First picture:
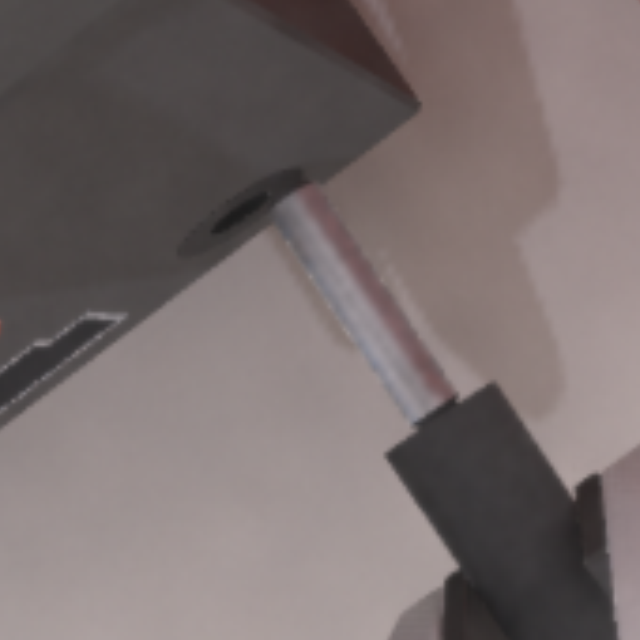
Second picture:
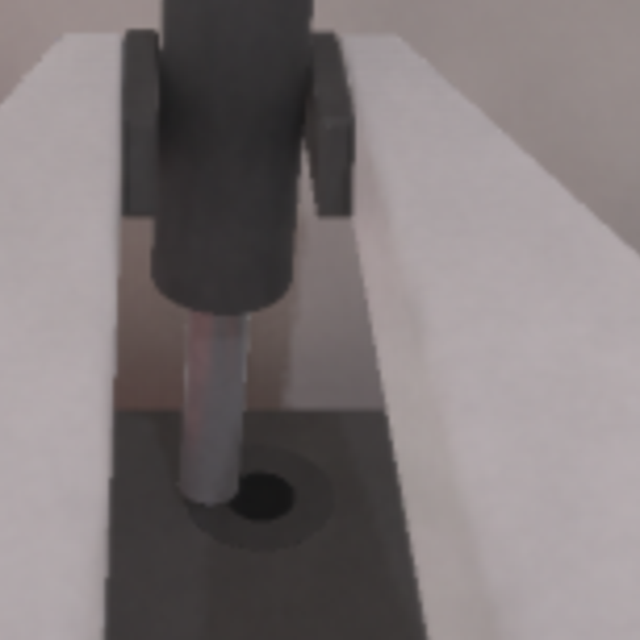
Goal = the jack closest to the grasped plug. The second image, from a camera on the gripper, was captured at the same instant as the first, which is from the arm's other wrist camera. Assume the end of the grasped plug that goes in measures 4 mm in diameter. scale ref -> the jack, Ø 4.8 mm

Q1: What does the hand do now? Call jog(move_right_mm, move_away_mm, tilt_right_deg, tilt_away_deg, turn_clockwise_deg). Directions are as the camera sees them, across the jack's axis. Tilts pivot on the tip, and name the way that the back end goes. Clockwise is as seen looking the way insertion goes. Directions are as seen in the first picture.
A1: jog(-3.4, 0.9, 1, -4, 0)
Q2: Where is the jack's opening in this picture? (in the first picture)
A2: [240, 212]
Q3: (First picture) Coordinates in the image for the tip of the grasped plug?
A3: [287, 190]
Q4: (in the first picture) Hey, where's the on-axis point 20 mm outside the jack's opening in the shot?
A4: [412, 458]
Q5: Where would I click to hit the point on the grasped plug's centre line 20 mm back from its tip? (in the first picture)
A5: [456, 442]
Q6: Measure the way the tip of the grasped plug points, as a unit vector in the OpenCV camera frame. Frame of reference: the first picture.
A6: [-0.56, -0.83, -0.06]
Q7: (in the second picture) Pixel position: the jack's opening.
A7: [260, 496]
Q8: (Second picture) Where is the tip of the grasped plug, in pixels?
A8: [208, 491]
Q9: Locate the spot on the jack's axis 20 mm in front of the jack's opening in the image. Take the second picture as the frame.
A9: [269, 266]
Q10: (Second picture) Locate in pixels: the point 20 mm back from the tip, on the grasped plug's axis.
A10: [223, 247]
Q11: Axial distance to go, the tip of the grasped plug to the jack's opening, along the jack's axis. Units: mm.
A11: 1 mm
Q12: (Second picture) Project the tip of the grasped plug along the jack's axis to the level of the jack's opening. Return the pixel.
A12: [208, 500]
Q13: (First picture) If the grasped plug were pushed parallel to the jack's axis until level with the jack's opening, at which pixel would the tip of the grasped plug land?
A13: [280, 180]
